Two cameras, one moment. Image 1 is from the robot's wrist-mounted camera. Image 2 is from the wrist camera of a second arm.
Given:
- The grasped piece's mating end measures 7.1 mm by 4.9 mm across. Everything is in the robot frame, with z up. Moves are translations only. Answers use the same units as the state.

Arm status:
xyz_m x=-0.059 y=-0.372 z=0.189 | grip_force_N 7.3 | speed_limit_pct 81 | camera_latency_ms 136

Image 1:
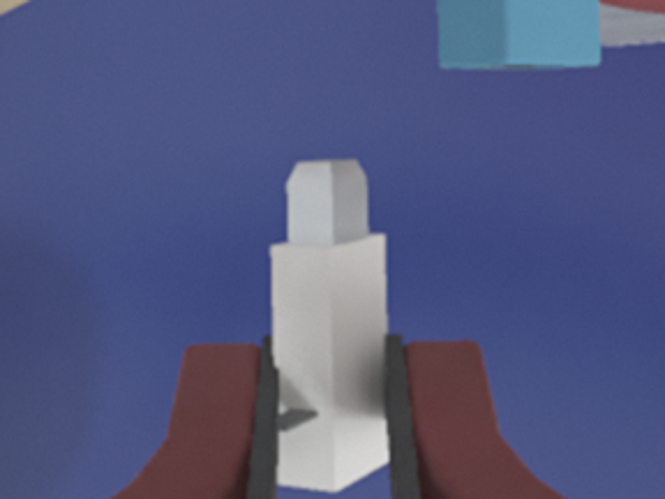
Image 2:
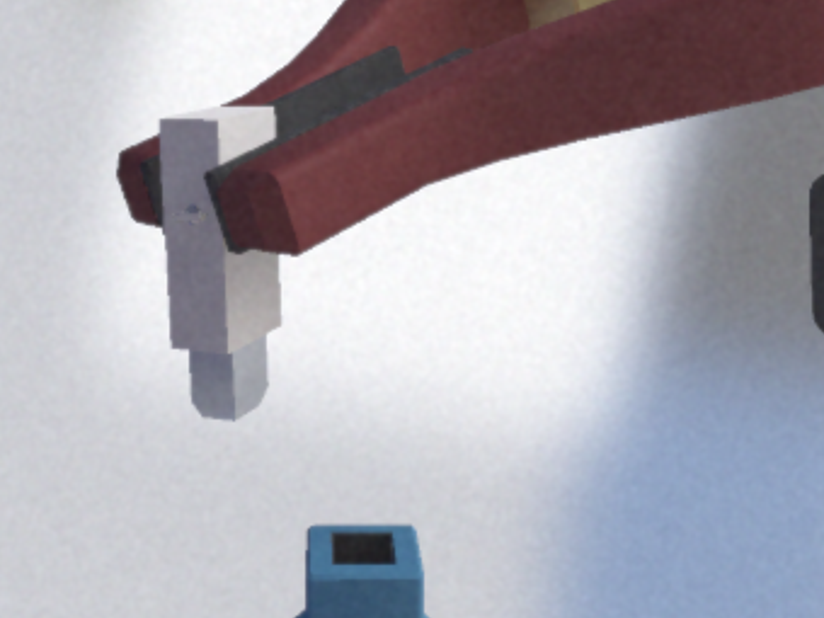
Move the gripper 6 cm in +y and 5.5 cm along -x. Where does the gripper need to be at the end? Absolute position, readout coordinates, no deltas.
x=-0.114 y=-0.312 z=0.189
